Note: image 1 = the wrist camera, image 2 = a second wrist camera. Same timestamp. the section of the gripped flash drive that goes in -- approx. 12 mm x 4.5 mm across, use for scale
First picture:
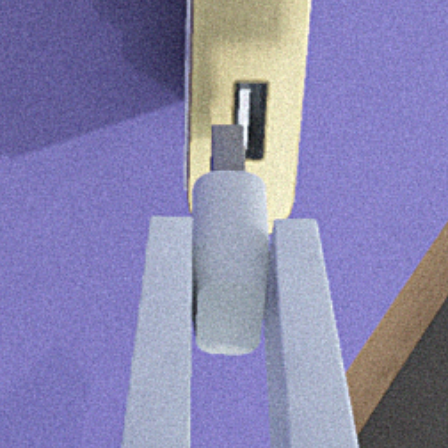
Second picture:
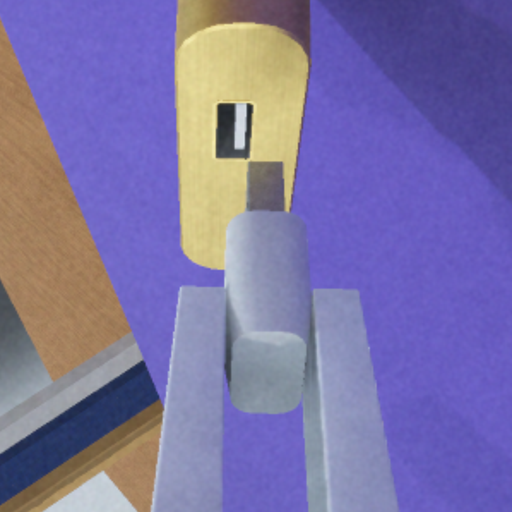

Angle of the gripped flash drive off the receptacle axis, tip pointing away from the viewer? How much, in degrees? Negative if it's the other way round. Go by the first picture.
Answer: -18
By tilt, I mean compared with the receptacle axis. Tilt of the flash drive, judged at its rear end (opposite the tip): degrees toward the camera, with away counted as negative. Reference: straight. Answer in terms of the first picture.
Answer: -18°
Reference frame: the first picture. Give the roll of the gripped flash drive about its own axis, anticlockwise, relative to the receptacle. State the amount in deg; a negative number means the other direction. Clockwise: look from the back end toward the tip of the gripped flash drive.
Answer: 0
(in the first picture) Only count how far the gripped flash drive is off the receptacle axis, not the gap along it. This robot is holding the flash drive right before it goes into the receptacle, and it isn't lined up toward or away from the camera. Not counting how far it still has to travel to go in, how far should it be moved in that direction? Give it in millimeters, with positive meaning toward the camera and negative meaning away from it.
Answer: +0.6 mm
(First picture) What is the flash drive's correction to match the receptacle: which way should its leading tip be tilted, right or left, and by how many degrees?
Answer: Left, 3 degrees
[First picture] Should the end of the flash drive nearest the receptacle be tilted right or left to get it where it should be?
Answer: left
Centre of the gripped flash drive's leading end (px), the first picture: (225, 156)
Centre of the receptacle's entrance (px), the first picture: (249, 121)
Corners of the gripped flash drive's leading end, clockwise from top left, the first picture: (211, 123), (244, 123), (239, 188), (208, 187)
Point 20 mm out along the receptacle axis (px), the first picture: (257, 171)
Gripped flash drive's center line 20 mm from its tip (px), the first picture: (228, 255)
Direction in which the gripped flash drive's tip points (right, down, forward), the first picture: [0.05, -0.74, 0.67]
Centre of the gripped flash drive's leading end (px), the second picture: (263, 197)
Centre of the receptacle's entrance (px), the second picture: (233, 131)
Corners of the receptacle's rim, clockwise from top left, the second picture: (216, 102), (253, 103), (249, 159), (215, 158)
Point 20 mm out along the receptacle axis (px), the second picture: (231, 259)
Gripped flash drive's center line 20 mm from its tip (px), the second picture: (265, 304)
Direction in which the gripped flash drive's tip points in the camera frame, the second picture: [0.05, -0.74, 0.67]
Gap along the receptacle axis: 11.4 mm
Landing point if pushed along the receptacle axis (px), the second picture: (263, 126)
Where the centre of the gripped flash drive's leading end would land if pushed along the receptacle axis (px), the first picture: (223, 129)
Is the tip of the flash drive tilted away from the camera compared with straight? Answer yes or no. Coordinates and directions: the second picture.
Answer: yes
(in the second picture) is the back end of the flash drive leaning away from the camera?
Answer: no
